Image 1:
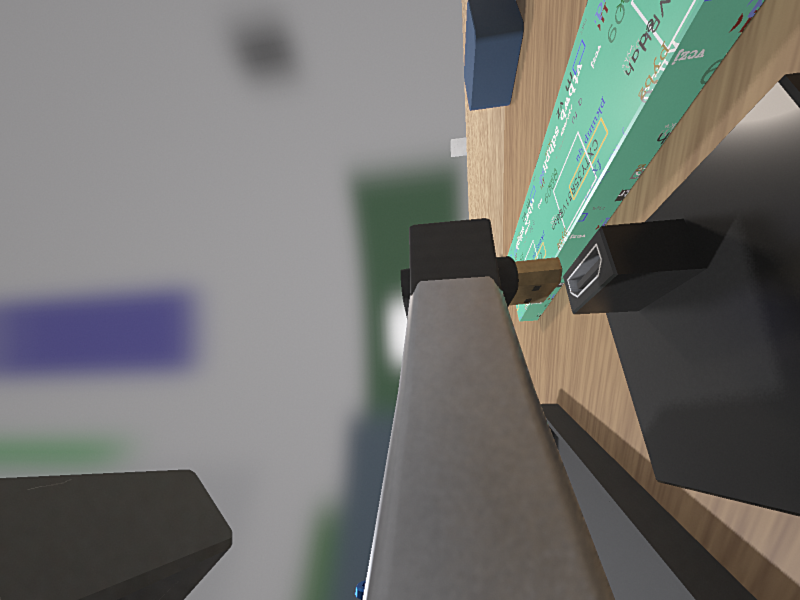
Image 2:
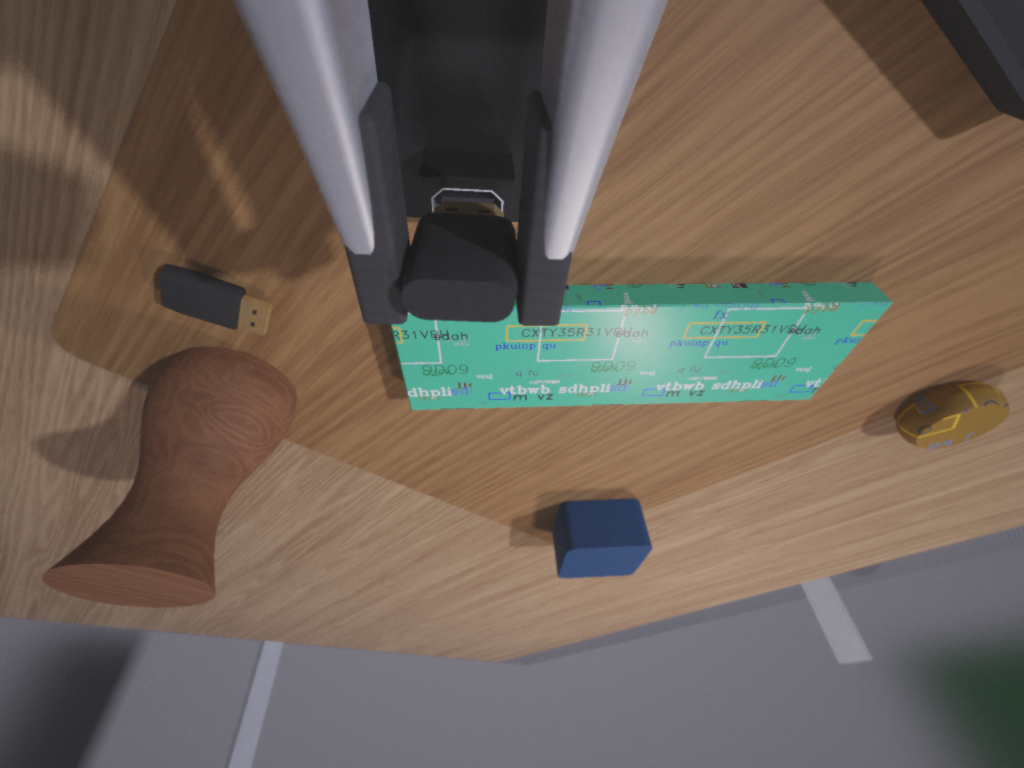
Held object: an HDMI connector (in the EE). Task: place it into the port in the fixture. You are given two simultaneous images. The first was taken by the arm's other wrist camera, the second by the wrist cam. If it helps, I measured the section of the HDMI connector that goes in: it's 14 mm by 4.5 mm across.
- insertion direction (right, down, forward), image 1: [0.99, -0.06, -0.13]
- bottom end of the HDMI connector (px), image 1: (549,283)
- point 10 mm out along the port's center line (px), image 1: (534,278)
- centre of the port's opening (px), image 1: (583,275)
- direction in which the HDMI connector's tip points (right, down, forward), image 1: [0.99, -0.09, -0.07]
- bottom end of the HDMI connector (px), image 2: (469,212)
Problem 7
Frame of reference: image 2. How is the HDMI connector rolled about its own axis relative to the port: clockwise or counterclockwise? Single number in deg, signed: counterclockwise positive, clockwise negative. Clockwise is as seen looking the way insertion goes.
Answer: 1
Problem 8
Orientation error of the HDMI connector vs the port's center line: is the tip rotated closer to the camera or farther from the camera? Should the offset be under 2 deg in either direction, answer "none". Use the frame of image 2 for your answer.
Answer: farther
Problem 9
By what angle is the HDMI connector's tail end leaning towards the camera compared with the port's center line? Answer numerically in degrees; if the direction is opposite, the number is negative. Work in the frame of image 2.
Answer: 3
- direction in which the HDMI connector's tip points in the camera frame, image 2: [-0.02, -0.71, 0.70]
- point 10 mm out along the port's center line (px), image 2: (467,226)
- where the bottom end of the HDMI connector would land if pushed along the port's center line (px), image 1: (584,281)
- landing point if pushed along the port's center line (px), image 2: (469,197)
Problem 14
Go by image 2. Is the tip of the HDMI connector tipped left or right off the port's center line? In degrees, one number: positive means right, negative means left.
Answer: 2
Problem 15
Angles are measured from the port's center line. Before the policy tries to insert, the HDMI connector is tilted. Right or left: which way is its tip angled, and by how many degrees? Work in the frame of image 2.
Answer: Right, 2 degrees
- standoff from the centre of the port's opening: 7.0 mm
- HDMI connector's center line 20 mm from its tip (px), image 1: (455,292)
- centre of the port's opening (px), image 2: (467,202)
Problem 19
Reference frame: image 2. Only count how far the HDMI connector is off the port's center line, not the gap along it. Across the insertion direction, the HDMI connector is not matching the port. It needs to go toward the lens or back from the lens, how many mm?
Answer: Back from the lens, 1.2 mm.
